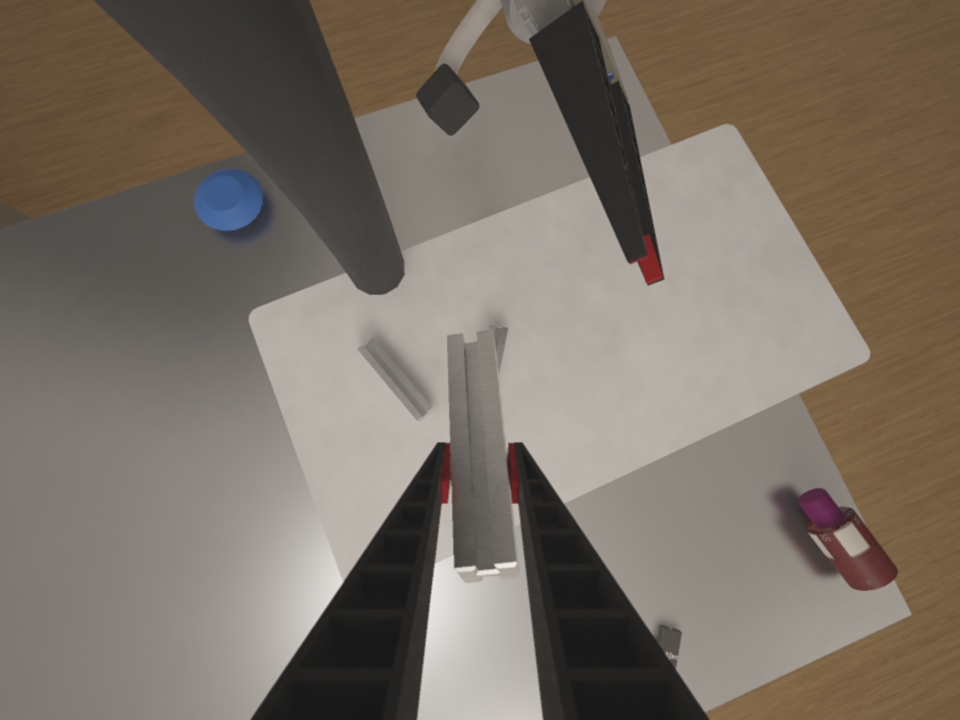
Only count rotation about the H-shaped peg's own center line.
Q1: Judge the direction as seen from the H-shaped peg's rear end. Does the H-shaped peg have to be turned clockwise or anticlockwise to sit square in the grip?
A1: Clockwise
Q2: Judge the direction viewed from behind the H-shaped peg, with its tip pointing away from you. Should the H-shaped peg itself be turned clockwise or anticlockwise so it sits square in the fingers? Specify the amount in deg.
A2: Clockwise, 7°
